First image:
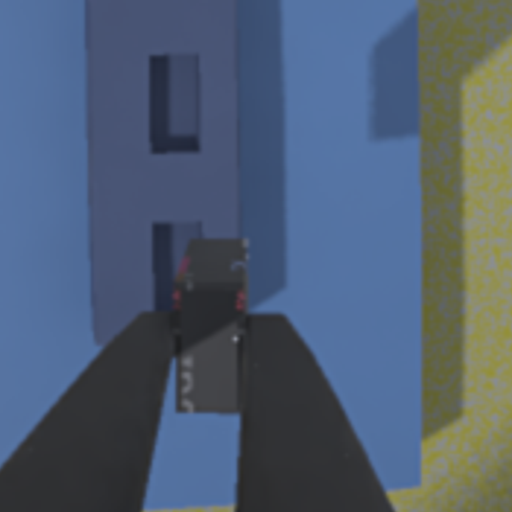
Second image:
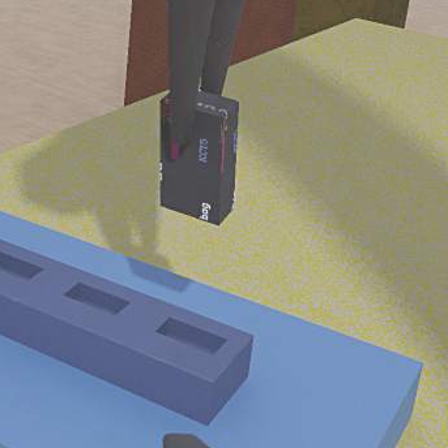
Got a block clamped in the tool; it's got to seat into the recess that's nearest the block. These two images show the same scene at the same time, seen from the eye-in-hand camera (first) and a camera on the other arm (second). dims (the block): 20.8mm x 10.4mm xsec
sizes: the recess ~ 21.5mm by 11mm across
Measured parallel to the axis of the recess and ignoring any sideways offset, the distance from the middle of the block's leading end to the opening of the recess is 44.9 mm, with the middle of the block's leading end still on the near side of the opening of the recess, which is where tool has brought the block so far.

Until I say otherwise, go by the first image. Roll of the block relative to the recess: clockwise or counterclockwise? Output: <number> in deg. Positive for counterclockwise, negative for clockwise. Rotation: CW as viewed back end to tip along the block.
-1
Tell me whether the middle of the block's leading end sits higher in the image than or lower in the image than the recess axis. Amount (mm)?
4 mm higher
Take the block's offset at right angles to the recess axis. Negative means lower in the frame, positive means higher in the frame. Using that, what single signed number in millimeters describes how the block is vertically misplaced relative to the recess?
+4 mm
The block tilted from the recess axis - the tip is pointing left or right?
Right
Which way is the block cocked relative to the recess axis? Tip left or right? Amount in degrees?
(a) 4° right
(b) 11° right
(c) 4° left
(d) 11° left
b
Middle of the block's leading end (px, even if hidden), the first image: (219, 293)
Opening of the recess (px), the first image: (178, 270)
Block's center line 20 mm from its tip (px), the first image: (214, 318)
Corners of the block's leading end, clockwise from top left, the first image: (195, 242), (242, 243), (242, 342), (196, 342)
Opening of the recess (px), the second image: (190, 335)
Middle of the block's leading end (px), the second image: (196, 209)
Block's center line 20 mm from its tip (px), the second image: (197, 157)
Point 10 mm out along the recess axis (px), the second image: (193, 309)
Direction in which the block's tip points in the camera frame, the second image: [0.07, 0.86, 0.51]
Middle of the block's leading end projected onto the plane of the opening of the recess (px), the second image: (183, 328)
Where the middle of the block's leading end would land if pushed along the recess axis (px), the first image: (187, 252)
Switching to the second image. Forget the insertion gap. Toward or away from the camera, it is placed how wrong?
Too far away from the camera
